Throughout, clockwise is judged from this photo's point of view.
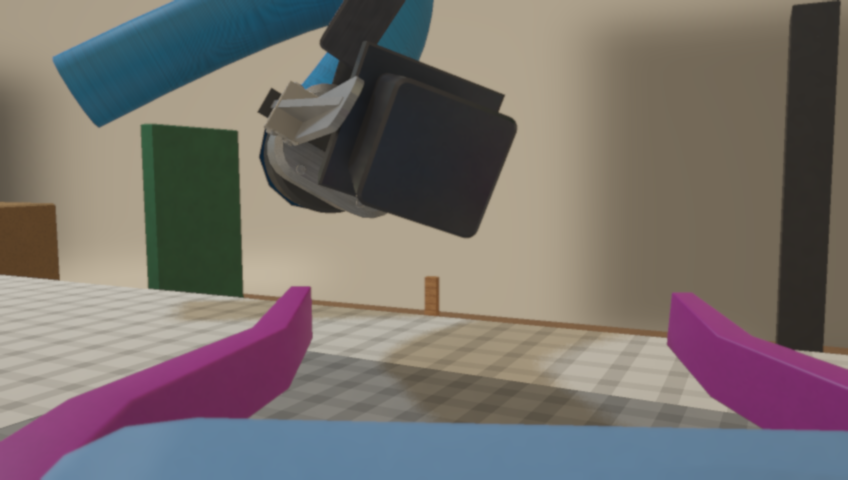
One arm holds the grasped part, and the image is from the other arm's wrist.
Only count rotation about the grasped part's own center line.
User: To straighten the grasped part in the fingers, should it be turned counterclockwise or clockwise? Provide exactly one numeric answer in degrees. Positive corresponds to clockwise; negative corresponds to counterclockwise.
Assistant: 12

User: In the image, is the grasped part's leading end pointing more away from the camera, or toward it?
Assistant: toward
